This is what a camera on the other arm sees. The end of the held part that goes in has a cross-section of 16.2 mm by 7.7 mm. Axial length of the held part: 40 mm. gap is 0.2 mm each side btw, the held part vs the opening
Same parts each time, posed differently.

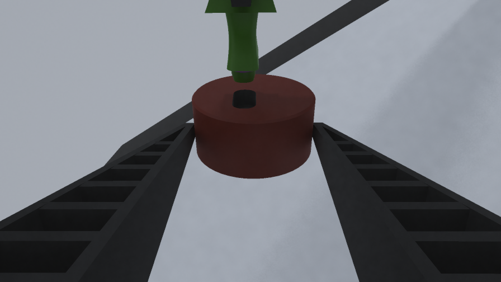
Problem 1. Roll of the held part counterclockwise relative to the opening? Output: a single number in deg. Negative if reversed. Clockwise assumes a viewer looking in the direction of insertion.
0

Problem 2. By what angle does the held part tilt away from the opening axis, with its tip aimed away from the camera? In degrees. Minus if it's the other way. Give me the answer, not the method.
0

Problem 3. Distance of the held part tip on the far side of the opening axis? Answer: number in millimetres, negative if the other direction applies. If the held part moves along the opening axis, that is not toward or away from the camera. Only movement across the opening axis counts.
0

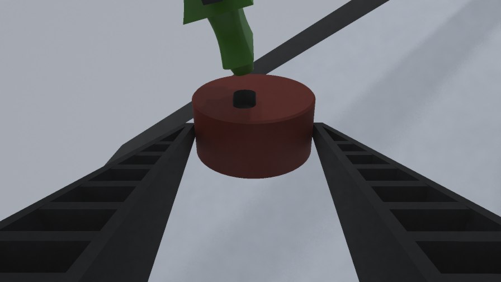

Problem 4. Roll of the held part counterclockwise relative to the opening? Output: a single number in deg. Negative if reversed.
0

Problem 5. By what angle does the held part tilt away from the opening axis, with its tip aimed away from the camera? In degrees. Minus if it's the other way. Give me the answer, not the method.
7

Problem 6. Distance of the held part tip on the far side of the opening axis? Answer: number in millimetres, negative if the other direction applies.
0

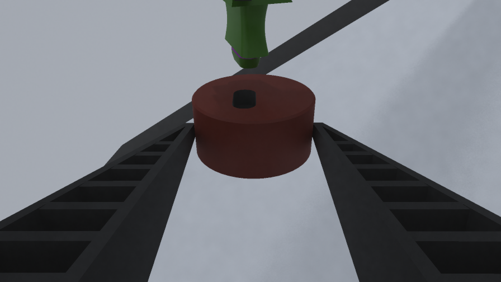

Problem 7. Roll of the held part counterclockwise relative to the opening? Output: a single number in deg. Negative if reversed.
18

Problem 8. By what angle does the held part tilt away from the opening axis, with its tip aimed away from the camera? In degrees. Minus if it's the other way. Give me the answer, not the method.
2

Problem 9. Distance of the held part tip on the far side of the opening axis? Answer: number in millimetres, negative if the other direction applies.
13

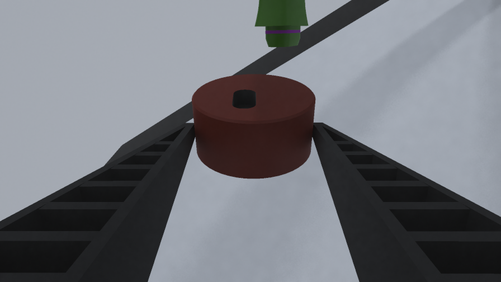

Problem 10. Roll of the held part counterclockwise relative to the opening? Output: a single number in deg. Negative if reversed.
-24

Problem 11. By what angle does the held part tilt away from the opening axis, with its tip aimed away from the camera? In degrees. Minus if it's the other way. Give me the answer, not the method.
-13

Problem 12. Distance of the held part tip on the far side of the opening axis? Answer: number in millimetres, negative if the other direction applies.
-2

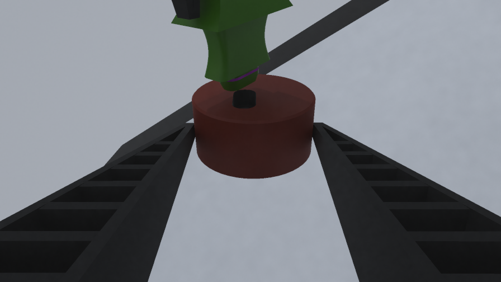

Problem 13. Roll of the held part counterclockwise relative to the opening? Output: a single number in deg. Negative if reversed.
-37

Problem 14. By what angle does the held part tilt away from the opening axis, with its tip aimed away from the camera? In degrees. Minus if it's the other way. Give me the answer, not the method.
2

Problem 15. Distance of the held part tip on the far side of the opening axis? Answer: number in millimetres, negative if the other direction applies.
3

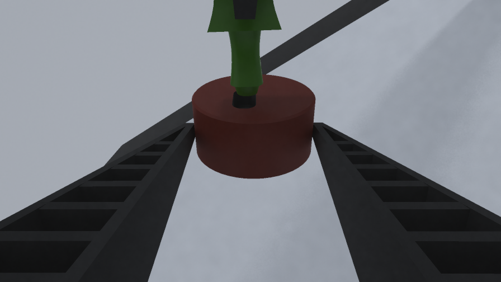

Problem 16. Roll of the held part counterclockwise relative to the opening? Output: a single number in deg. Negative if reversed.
1

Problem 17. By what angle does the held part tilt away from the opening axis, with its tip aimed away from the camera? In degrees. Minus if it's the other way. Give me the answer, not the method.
3

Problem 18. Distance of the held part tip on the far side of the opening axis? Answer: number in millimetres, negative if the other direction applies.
-4

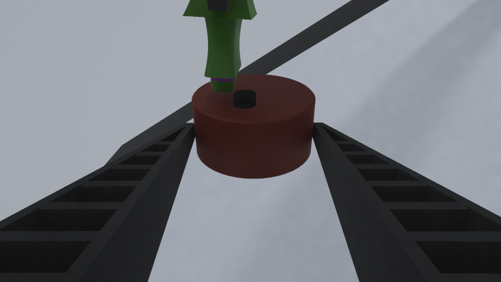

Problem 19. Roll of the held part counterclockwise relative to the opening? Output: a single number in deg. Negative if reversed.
-3

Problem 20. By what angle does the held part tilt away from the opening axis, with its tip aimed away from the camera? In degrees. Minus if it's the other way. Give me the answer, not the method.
-8

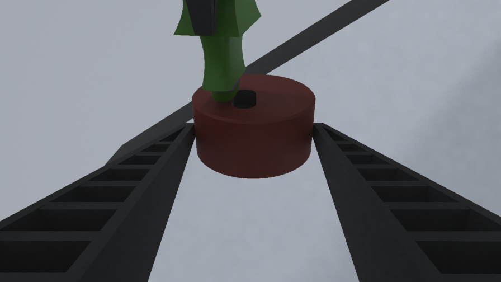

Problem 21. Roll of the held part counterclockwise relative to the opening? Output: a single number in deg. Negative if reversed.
-10

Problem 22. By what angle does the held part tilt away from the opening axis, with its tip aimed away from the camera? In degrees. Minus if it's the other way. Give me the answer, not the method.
-2

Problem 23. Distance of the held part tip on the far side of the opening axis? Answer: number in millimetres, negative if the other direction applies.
0
